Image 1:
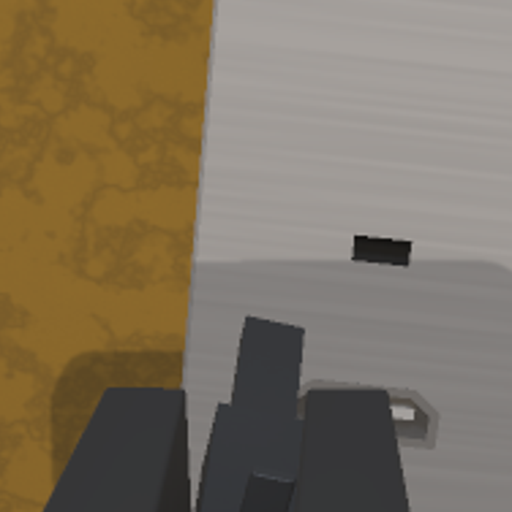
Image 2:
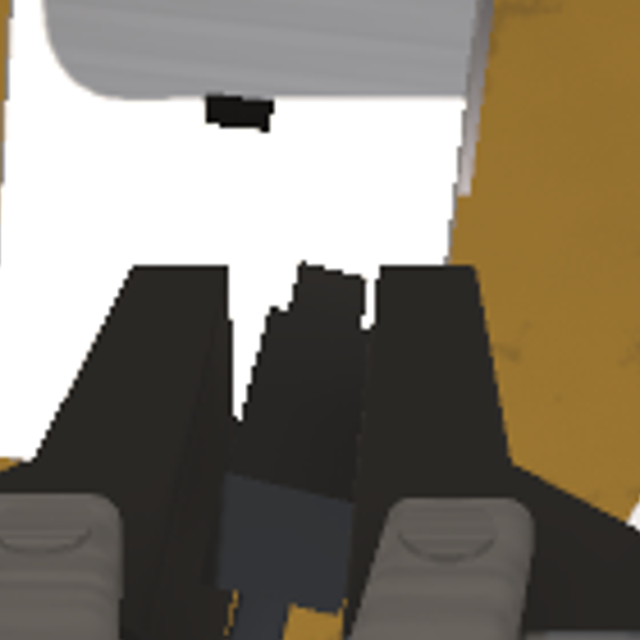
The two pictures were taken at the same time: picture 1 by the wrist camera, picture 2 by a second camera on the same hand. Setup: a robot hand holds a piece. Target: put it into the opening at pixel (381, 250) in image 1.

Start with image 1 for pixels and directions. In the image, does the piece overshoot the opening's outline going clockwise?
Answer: Yes.
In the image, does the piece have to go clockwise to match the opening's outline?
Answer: No.
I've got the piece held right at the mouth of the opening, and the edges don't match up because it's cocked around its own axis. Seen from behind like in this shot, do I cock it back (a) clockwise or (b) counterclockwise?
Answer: b
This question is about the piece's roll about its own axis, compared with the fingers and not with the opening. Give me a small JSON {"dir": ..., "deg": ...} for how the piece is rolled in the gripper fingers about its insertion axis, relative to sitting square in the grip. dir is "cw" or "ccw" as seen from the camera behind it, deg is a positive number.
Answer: {"dir": "cw", "deg": 14.1}
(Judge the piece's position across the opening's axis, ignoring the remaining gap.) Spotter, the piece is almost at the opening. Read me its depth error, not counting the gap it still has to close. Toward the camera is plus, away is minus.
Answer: +2.9 mm
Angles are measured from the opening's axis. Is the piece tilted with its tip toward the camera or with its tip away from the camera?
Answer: It's tilted 6.4° with its tip toward the camera.
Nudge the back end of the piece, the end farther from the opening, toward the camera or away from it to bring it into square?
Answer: Toward the camera
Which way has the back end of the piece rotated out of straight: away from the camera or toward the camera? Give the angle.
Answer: Away from the camera, 6.4°
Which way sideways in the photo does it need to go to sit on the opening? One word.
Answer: right
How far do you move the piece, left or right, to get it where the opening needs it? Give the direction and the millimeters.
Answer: 9.5 mm right
